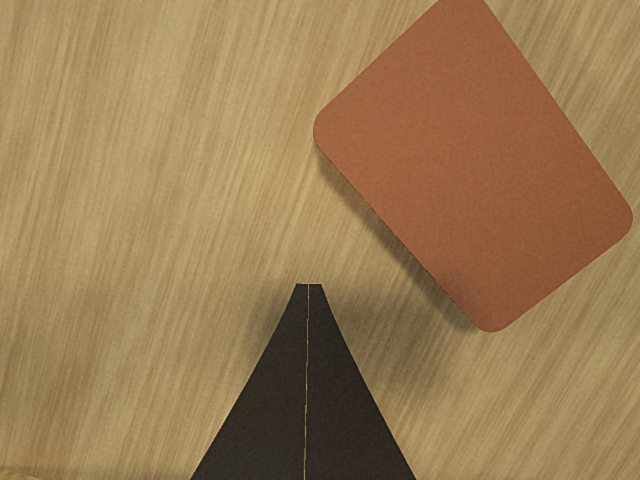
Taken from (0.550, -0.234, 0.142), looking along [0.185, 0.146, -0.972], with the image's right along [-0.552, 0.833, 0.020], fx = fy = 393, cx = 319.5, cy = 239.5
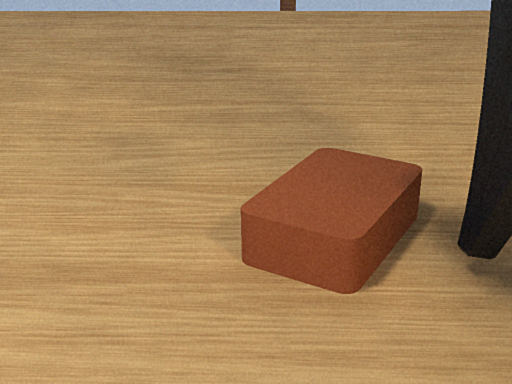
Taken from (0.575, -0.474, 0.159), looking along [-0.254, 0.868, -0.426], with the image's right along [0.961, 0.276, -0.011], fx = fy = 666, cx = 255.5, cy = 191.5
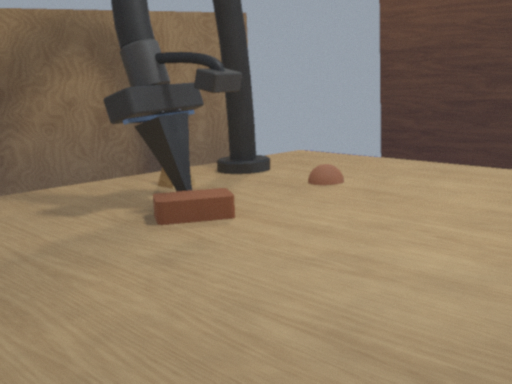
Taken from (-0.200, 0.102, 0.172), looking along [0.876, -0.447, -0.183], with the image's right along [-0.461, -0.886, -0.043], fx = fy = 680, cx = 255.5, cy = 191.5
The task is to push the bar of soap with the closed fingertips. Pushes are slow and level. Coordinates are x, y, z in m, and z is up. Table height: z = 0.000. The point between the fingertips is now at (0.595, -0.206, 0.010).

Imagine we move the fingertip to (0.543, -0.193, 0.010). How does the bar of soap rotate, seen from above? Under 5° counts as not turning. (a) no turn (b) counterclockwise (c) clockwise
a

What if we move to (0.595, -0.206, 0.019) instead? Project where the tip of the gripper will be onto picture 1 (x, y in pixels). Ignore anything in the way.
(308, 308)
